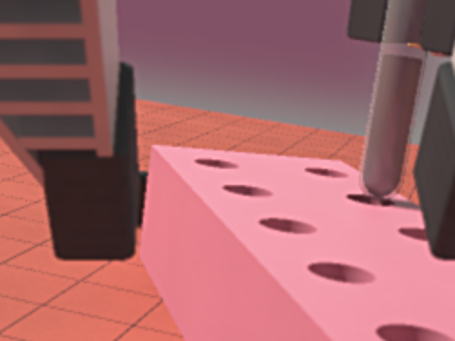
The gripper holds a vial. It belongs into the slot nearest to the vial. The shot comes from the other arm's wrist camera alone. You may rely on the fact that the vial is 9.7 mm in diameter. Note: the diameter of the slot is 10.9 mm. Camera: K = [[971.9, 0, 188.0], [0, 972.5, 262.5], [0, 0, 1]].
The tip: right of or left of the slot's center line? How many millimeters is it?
right, 1.4 mm
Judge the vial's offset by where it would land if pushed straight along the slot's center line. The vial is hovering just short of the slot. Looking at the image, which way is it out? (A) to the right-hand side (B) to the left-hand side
A
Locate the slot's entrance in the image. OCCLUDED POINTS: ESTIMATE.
[370, 200]
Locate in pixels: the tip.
[377, 199]
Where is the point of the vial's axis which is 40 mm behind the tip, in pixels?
[411, 11]
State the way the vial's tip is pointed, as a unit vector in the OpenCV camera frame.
[-0.12, 0.95, 0.28]
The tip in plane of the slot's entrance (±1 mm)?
yes
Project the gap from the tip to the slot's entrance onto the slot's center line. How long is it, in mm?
0.1 mm
